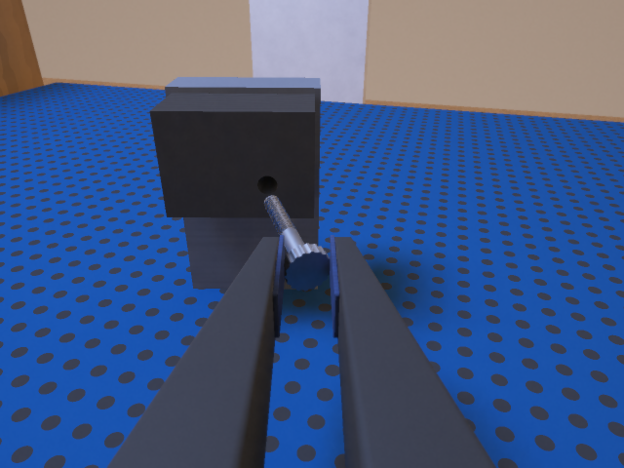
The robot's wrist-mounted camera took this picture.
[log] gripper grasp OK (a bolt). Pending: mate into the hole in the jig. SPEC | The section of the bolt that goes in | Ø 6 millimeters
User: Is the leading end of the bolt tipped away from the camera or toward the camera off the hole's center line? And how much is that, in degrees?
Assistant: toward, 2 degrees
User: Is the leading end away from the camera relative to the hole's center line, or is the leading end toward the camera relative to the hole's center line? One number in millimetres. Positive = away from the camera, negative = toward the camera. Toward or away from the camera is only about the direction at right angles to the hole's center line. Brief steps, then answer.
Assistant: Leading end at (271, 202), hole at (267, 185)
Gap along the axis ≈ 6.3 mm
Pushed straight in, it lands at (272, 195)
Its miss has a component of 8.6 px away from the camera
Scale that way ≈ 2.48 px/mm
Offset = 8.6 / 2.48 = 3.5 mm
Final answer: 3.5
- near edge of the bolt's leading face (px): (273, 195)
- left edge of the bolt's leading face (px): (263, 202)
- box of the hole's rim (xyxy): [257, 176, 277, 194]
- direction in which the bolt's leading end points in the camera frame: [-0.33, -0.54, 0.77]
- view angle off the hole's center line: 24 degrees
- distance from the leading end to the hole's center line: 4.4 mm
